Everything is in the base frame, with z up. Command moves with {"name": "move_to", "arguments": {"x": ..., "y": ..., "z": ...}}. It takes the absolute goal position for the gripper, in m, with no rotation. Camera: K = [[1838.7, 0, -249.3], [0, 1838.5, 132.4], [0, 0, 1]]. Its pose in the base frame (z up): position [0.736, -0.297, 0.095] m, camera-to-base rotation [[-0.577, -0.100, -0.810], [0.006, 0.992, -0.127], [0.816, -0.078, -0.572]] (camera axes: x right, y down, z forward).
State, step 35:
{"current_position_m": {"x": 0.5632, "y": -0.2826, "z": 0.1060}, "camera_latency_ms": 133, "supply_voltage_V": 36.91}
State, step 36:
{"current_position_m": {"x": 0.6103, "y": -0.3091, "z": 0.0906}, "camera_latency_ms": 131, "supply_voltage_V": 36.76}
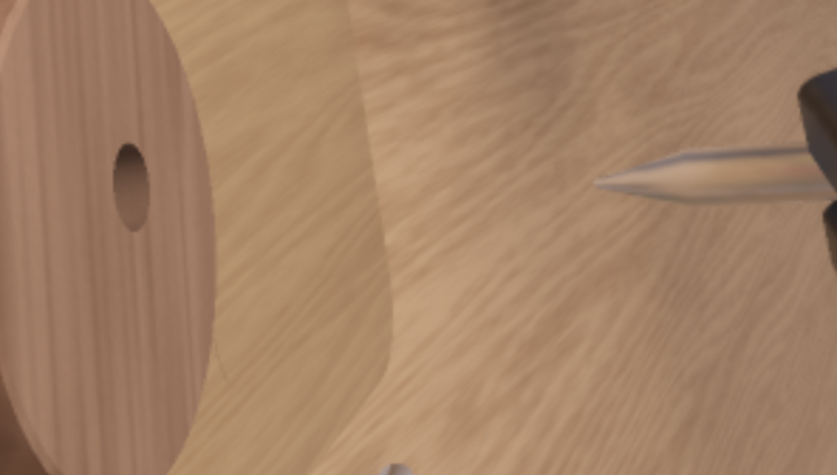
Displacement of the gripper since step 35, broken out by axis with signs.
{"x": 0.0471, "y": -0.0265, "z": -0.0154}
